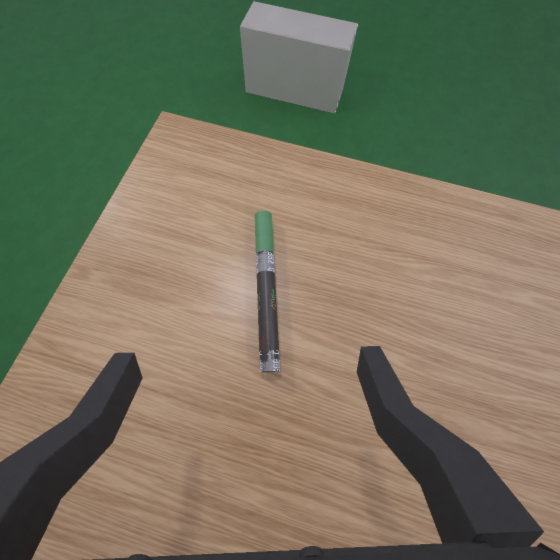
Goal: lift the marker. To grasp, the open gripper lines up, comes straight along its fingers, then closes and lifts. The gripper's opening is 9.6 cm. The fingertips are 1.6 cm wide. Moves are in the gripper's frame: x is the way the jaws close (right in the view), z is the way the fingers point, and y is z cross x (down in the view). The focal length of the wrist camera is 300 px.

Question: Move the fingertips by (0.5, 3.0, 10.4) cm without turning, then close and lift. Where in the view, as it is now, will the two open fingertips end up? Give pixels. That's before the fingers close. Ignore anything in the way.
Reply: (203, 294) and (325, 291)

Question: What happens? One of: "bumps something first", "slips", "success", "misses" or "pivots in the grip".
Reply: misses

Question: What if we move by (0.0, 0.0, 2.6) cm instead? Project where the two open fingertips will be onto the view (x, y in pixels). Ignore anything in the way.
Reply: (158, 327) and (345, 322)

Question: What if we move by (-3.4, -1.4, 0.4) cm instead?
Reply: (51, 336) and (280, 330)
